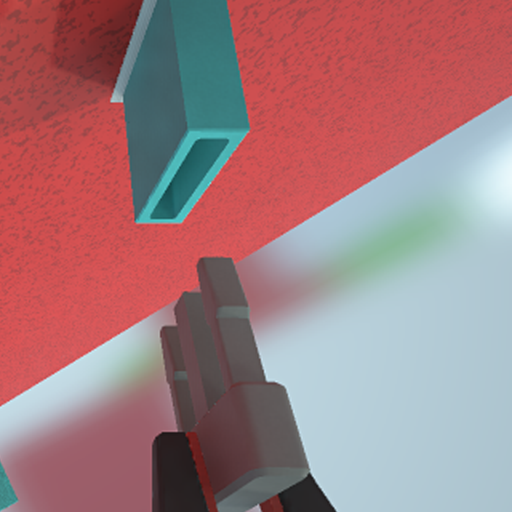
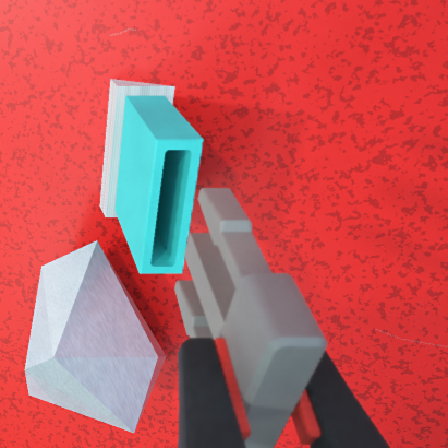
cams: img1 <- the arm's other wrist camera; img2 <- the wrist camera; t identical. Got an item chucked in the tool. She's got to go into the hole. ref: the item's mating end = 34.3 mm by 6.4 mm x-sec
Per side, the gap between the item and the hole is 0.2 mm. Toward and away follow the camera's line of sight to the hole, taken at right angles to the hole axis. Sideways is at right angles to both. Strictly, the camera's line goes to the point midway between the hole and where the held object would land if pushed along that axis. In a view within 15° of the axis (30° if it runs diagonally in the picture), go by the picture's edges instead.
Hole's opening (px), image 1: (184,184)
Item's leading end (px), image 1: (192,298)
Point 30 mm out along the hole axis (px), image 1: (201,311)
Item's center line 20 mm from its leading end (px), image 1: (211,384)
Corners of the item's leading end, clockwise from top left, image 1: (200,256), (233,257), (185,333), (158,332)
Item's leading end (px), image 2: (200,242)
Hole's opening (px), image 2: (170,210)
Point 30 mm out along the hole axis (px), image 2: (205,271)
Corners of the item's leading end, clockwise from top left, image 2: (200,187), (231,187), (200,290), (174,290)
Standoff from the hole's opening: 26 mm
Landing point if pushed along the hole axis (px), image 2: (171,193)
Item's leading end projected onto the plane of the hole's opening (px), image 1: (179,194)
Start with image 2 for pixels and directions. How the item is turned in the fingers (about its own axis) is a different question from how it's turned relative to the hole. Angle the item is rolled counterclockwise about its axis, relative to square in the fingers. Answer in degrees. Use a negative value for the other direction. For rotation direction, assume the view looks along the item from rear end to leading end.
0
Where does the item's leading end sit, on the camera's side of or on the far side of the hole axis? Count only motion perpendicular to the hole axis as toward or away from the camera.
Camera's side
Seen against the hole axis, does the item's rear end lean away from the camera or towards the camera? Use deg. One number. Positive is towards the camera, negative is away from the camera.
-11
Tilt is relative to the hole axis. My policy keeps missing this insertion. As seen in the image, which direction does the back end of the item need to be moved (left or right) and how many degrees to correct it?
Right, 7 degrees
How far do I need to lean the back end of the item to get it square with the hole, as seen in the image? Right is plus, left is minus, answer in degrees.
7°
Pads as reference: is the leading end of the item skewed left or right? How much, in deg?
0°
